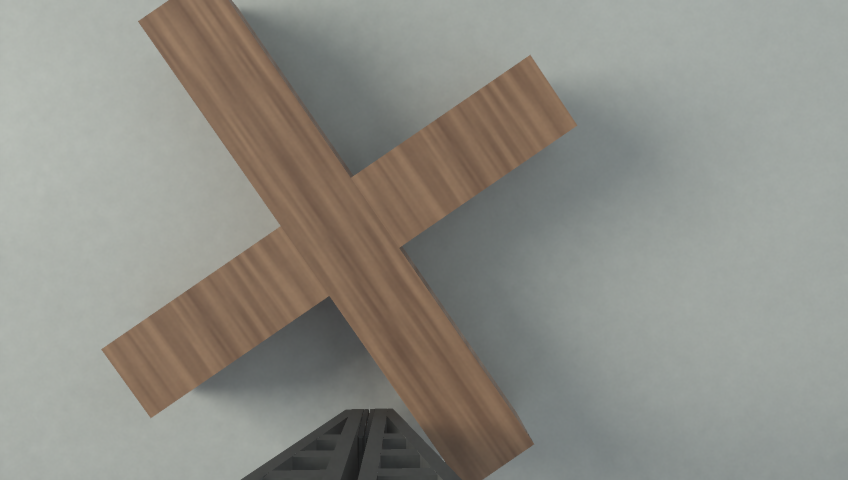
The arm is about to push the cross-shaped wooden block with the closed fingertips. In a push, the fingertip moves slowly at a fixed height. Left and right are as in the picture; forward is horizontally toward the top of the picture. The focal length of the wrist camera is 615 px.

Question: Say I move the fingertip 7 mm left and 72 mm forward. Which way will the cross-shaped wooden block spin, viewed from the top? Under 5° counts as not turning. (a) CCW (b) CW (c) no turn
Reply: c
